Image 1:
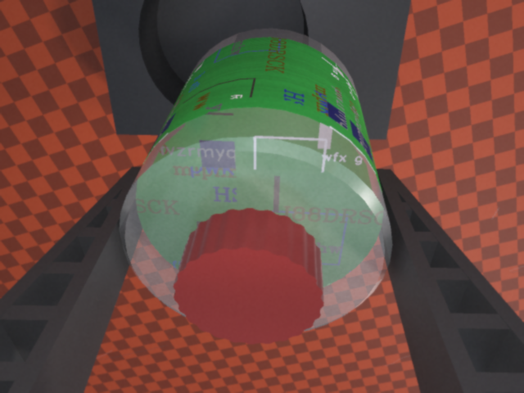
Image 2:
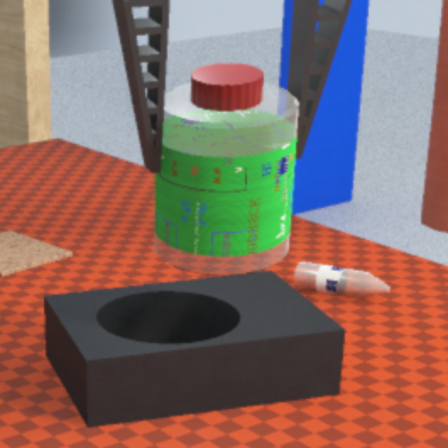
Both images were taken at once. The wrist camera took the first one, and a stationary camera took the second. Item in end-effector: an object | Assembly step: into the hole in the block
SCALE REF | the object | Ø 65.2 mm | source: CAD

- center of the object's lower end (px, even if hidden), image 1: [270, 115]
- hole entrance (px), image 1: [223, 45]
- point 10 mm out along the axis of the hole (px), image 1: [221, 50]
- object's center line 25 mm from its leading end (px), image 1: [266, 151]
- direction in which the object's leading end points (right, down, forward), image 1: [0.07, -0.62, 0.78]
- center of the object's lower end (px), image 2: [221, 248]
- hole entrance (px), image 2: [167, 316]
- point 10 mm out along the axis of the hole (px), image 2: [168, 297]
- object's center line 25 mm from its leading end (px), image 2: [222, 200]
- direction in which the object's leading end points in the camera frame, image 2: [0.05, 0.84, 0.54]
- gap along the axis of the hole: 40 mm
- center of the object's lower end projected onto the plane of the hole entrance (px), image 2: [218, 323]
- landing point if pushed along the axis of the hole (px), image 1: [270, 84]

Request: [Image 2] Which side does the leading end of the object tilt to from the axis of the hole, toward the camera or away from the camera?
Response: away

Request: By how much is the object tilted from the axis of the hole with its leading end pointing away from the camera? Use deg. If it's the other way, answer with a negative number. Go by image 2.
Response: 7

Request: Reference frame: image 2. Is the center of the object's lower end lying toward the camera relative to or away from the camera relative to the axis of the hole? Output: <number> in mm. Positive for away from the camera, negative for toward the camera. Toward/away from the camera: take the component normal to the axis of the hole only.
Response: -9

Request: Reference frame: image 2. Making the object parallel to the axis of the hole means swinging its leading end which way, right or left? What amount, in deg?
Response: 0°
